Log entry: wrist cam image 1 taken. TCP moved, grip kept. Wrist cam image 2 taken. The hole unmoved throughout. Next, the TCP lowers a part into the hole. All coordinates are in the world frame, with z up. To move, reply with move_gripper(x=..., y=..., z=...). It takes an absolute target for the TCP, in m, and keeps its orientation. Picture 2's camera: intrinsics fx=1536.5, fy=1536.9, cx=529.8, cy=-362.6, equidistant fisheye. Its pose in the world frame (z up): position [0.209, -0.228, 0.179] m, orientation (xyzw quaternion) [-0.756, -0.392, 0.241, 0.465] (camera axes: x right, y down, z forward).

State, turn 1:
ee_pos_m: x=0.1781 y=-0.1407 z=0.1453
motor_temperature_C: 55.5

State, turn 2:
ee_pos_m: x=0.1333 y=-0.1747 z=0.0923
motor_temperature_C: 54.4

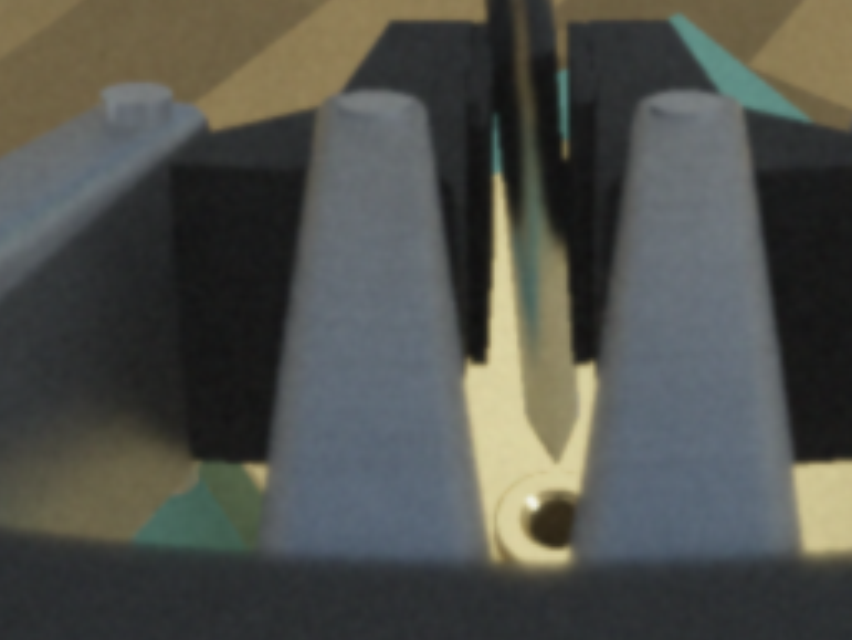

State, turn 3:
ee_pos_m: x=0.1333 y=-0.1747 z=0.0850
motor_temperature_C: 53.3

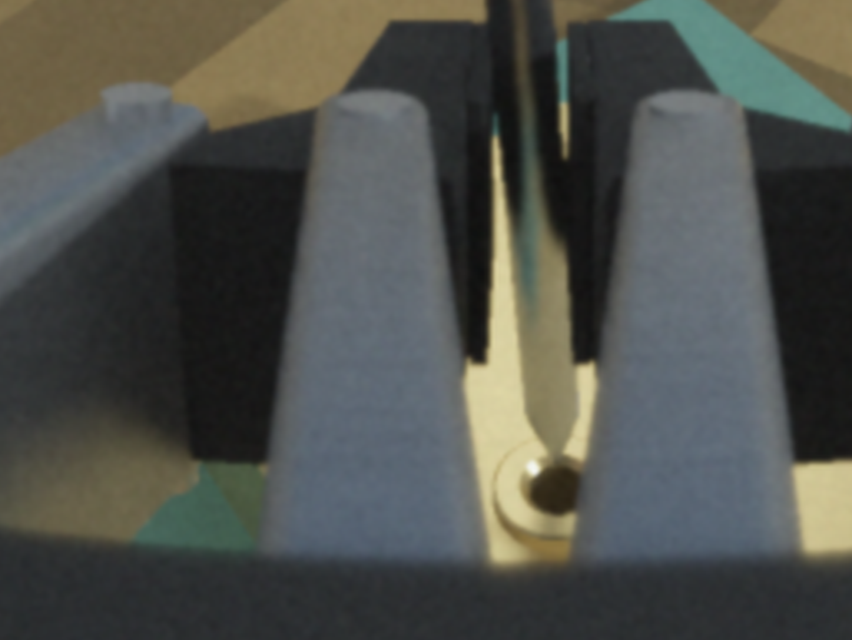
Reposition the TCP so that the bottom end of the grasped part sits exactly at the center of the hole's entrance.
move_gripper(x=0.1334, y=-0.1745, z=0.0801)
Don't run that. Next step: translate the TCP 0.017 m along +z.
move_gripper(x=0.1333, y=-0.1747, z=0.1020)
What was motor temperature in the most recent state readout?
53.3 C
